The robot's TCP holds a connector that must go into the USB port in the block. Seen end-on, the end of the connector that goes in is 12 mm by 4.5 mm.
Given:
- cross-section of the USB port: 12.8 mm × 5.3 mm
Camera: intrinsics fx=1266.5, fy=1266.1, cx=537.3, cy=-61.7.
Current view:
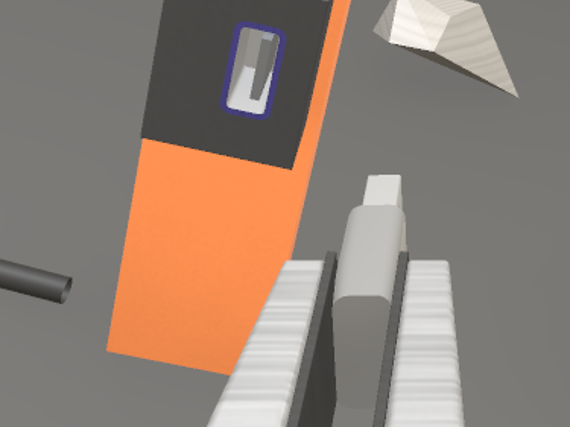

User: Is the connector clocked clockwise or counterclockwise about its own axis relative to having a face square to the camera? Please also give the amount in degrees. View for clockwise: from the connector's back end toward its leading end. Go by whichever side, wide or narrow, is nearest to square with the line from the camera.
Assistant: 10° counterclockwise

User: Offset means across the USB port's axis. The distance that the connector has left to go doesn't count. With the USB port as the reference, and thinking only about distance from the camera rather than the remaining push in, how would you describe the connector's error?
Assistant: Further from the camera than the target

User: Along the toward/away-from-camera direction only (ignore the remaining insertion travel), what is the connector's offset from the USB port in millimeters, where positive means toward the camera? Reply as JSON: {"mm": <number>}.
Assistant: {"mm": -13}

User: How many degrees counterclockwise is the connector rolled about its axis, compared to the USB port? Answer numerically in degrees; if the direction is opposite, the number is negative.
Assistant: 15

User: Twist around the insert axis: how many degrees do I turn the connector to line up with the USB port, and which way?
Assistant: 15°, clockwise

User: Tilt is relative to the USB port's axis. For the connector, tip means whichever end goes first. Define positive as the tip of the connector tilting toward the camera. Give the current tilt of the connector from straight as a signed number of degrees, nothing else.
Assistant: -7

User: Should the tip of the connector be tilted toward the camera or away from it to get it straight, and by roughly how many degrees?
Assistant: Toward the camera, 7°

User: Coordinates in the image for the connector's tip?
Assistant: [386, 214]

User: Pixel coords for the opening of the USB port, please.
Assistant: [252, 71]

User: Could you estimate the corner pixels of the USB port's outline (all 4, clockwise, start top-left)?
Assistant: [241, 26], [280, 34], [263, 115], [225, 106]

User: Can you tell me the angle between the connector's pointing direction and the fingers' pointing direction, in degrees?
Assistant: 10

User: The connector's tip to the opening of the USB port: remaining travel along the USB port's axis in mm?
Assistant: 6 mm

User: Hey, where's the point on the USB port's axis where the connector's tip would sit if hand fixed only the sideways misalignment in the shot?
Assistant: [244, 92]

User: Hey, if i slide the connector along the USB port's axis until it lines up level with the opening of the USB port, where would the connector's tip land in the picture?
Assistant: [390, 190]

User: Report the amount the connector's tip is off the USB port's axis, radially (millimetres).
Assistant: 26
